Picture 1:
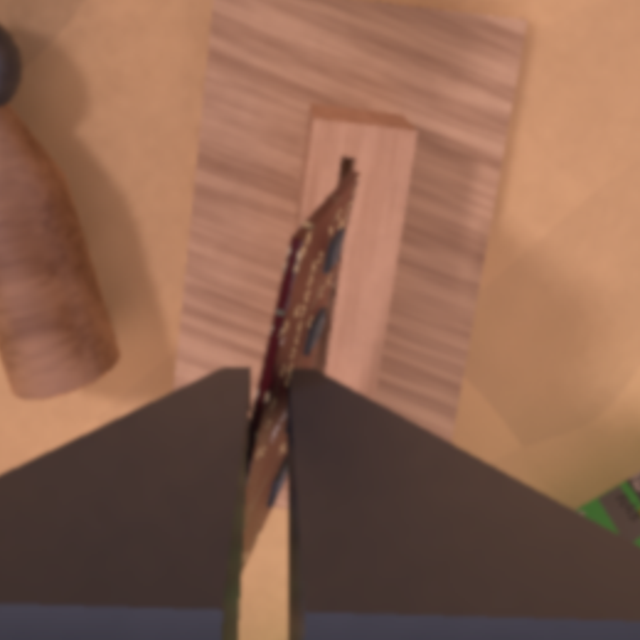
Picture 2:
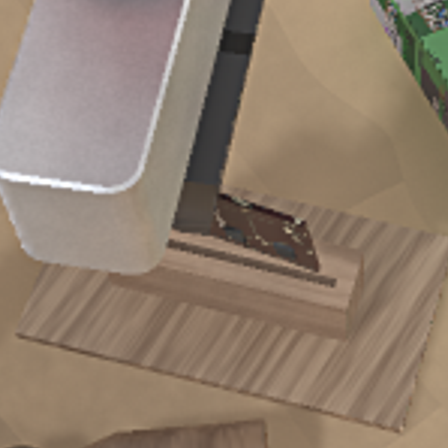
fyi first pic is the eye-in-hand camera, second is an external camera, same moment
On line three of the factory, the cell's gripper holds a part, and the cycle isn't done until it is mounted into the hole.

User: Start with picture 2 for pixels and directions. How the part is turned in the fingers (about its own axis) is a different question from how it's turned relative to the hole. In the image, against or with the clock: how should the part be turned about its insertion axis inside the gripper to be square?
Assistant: against the clock

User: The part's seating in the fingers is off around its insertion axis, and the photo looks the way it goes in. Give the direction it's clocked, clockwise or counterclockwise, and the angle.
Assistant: clockwise, 10.8°

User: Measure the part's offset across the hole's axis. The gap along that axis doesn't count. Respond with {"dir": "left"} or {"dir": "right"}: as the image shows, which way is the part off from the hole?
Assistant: {"dir": "left"}

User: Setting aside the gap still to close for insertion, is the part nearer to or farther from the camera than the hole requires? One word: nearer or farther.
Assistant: nearer

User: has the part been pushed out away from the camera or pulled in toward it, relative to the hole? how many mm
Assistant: pulled in toward the camera, 1.7 mm

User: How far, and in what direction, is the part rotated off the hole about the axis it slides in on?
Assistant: 5.3 degrees clockwise

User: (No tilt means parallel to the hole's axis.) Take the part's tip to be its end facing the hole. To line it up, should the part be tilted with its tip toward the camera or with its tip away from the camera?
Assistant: Tilt it 13.4° with its tip toward the camera.

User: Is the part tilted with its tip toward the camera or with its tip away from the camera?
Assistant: It's tilted 13.4° with its tip away from the camera.

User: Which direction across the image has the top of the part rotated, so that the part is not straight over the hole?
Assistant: Left
